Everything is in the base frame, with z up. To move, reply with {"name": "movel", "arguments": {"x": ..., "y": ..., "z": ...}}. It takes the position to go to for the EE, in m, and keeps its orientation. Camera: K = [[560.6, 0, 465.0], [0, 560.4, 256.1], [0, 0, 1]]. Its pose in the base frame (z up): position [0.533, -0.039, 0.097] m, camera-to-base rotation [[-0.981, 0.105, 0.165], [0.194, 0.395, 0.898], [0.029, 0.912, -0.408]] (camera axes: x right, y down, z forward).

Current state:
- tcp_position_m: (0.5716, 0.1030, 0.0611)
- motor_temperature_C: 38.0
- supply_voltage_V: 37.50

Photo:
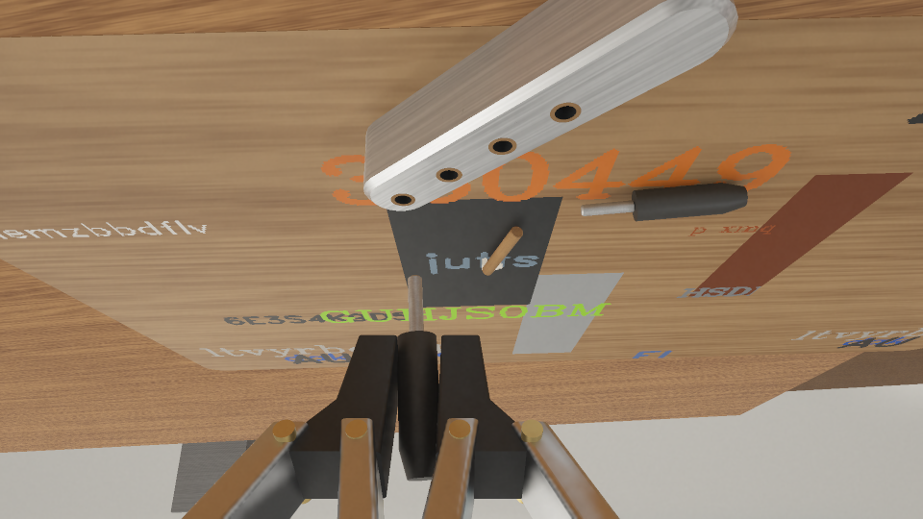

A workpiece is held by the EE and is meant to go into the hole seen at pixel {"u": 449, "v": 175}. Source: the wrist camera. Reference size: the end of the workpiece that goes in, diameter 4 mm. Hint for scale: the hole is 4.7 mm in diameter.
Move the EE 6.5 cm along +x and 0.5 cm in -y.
{"name": "movel", "arguments": {"x": 0.6366, "y": 0.0980, "z": 0.0611}}

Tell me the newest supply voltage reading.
37.50 V
